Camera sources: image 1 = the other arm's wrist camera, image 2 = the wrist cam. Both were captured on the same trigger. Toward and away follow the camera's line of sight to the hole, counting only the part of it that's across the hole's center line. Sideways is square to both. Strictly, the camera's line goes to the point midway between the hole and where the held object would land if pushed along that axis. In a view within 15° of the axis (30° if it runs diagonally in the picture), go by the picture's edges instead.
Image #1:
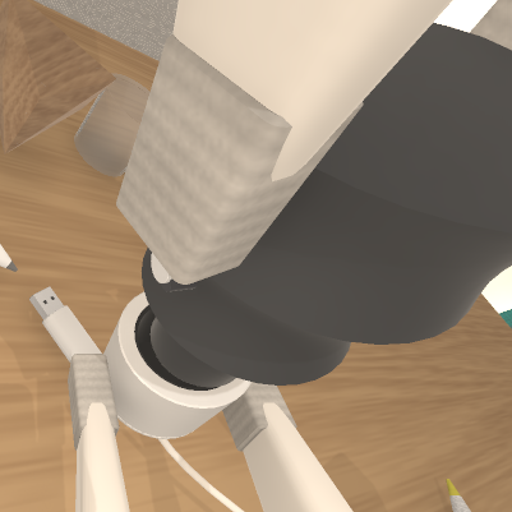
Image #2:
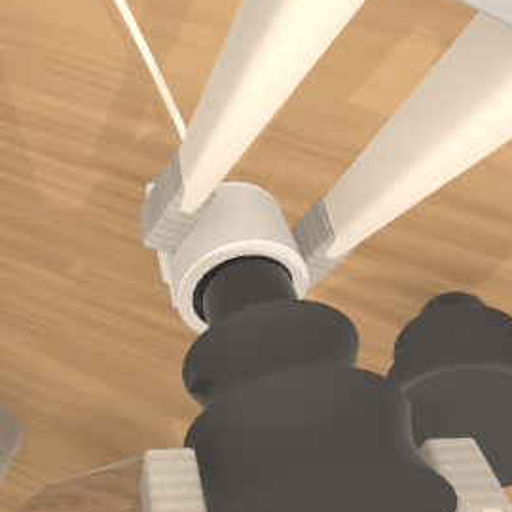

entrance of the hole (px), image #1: [186, 340]
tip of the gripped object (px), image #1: [195, 344]
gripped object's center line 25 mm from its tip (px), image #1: [246, 285]
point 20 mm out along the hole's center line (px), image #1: [221, 296]
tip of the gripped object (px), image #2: [245, 293]
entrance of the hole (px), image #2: [242, 294]
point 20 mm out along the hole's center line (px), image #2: [260, 351]
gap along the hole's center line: 2 mm
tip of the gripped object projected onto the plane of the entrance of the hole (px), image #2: [244, 287]
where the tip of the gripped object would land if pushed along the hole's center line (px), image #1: [191, 349]
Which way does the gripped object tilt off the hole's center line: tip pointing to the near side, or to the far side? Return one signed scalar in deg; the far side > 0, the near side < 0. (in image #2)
0
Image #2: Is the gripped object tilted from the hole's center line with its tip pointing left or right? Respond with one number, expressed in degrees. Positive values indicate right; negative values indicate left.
0
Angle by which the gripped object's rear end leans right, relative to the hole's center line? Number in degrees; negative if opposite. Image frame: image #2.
0
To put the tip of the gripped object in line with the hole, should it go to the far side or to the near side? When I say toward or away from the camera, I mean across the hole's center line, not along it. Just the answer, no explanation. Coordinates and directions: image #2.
far side
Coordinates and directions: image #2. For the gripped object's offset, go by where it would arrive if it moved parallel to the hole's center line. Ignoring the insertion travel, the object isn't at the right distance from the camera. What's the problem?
It's too close to the camera.
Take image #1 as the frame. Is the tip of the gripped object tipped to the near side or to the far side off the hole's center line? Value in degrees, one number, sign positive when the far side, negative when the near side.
0
